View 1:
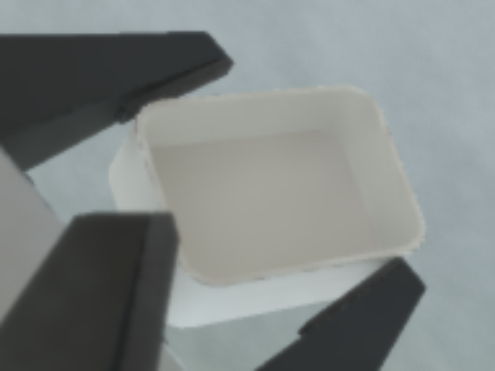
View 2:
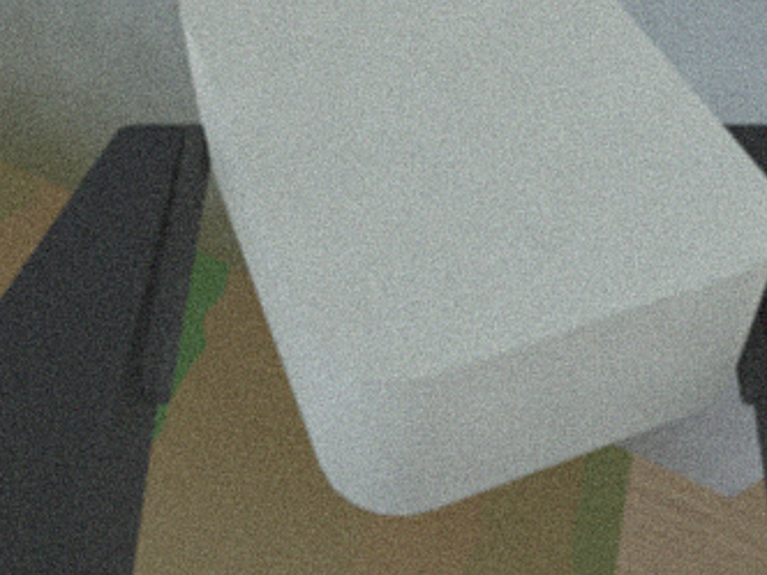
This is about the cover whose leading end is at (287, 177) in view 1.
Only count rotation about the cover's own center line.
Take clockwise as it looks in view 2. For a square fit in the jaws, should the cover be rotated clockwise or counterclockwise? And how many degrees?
23 deg clockwise
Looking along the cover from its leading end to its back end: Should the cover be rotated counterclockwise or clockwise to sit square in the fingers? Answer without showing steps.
Counterclockwise
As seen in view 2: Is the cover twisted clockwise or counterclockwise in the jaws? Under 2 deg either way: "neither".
Counterclockwise
